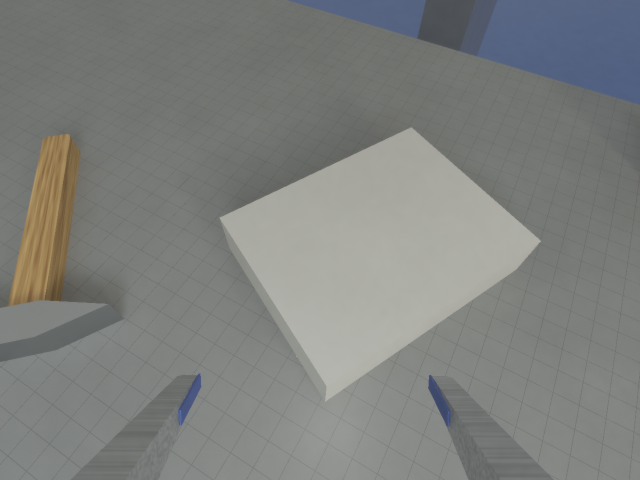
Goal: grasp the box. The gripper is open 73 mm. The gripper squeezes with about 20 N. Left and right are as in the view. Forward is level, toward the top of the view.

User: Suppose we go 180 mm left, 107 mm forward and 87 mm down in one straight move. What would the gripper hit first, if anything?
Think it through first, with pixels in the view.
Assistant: Path of the gripper's tip: [315, 380] to [38, 243]
Height above the table: 134 mm to 47 mm
Nothing is in the way.
Answer: Nothing
